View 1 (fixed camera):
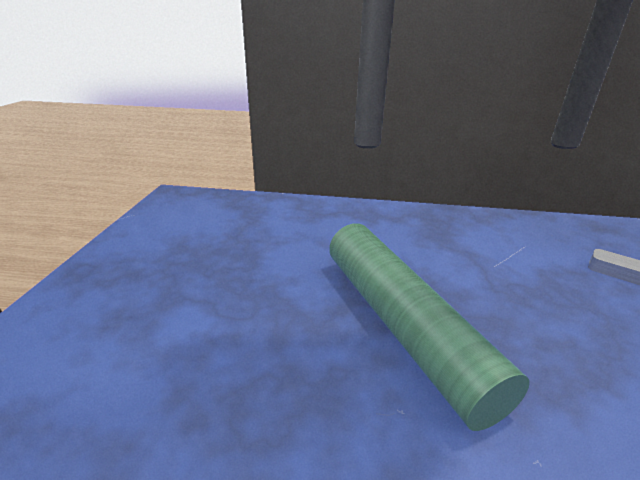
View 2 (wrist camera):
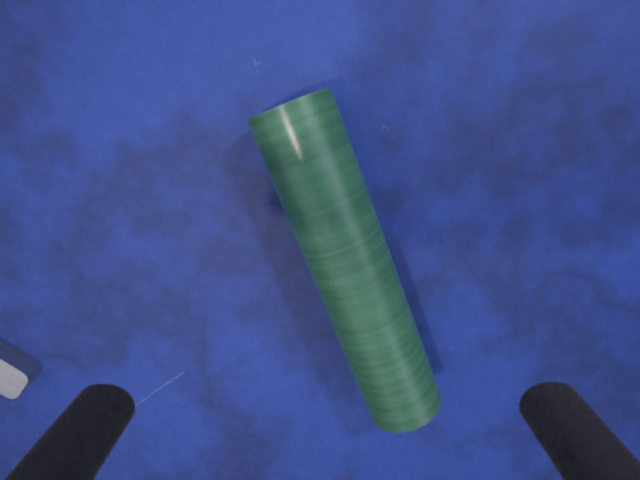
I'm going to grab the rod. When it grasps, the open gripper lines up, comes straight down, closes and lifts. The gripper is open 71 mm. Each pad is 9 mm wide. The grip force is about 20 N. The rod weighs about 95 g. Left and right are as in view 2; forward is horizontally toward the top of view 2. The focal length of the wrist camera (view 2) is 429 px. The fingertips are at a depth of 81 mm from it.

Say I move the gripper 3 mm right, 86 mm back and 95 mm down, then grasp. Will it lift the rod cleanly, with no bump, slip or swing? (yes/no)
no

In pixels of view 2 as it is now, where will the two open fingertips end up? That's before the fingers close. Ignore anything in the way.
(252, 427) and (407, 427)

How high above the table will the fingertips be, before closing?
11 mm

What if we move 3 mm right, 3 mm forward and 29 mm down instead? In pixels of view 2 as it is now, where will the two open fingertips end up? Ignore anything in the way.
(195, 315) and (477, 313)

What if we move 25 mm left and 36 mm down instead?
(102, 314) and (366, 312)
